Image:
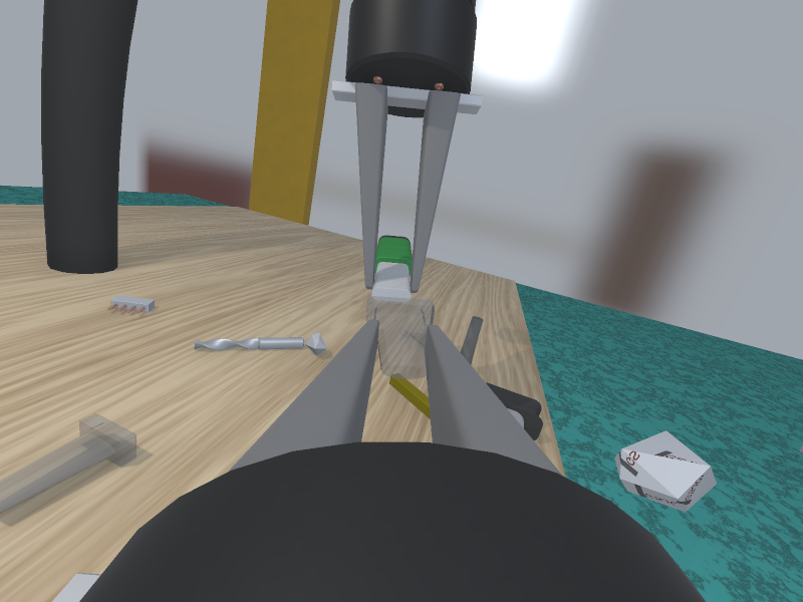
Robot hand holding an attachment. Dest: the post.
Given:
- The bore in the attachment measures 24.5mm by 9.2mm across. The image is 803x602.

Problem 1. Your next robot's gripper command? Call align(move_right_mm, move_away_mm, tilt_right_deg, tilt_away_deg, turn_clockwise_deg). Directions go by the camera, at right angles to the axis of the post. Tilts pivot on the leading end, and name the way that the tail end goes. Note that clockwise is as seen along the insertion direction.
align(-4.4, 0.3, -2, -1, 0)
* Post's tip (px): (391, 295)
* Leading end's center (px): (399, 313)
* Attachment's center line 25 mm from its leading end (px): (401, 335)
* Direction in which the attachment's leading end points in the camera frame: [-0.04, -0.37, 0.93]
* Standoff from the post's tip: 26.9 mm
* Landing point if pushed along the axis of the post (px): (399, 295)
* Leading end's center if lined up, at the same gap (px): (390, 313)
